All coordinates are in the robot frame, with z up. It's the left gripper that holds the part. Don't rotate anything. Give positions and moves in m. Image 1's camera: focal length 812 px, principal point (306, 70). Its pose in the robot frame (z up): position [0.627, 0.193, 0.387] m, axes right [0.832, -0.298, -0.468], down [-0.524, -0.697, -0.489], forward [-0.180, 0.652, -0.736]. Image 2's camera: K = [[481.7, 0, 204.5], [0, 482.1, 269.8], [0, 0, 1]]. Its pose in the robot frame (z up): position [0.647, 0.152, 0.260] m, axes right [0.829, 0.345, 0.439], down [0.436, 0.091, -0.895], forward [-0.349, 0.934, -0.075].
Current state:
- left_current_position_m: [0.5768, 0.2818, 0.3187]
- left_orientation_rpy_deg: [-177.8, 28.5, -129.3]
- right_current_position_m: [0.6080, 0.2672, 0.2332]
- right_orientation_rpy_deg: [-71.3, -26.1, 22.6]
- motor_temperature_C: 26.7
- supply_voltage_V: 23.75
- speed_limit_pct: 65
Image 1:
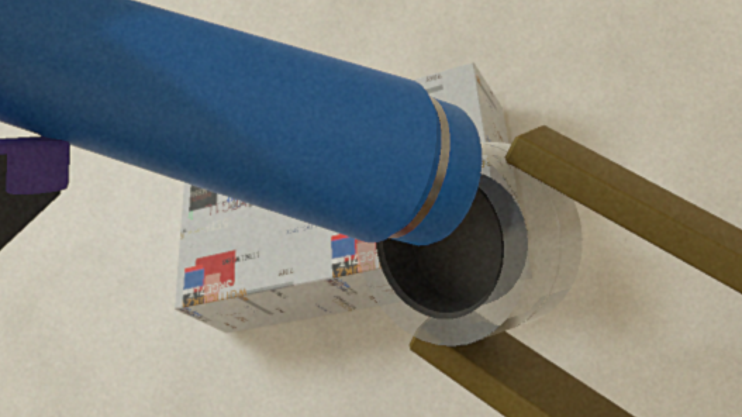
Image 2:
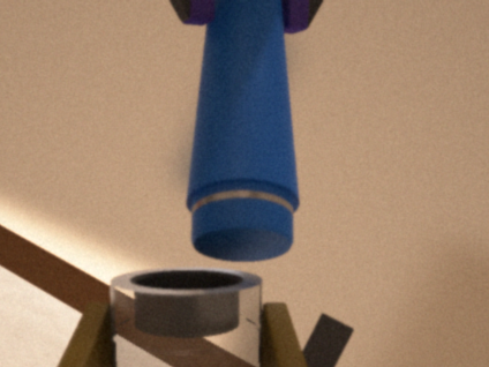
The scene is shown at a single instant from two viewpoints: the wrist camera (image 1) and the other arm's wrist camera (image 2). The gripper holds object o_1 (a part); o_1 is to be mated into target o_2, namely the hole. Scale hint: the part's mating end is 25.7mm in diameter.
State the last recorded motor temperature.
26.7 C
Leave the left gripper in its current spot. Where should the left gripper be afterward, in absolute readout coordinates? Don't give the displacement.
[0.5768, 0.2818, 0.3187]
